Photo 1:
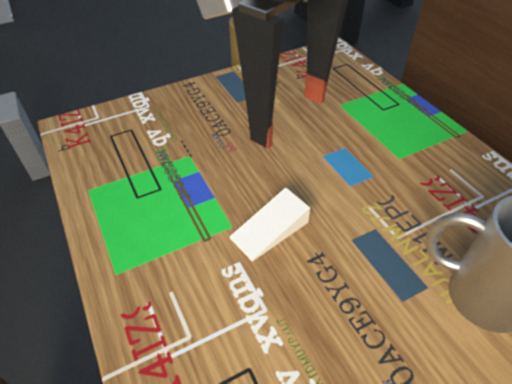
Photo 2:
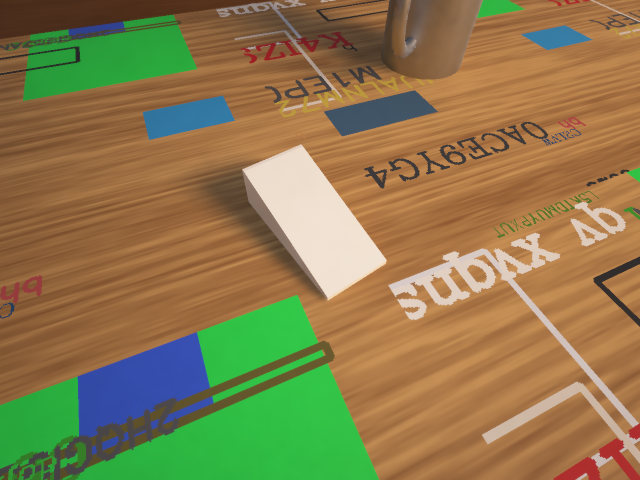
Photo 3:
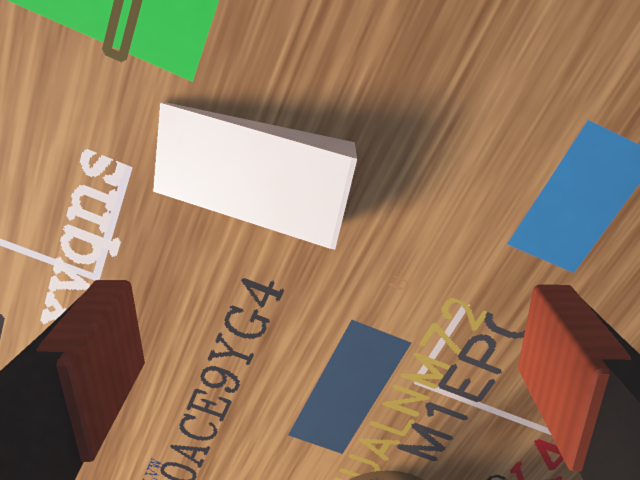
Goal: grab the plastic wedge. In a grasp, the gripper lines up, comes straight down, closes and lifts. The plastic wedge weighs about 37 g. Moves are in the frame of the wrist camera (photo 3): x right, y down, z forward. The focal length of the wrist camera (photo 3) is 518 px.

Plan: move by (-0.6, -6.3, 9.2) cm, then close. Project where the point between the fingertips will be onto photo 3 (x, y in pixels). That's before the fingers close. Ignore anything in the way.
(309, 112)

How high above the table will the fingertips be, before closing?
1.4 cm

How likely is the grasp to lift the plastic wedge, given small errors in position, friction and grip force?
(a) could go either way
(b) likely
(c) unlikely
c
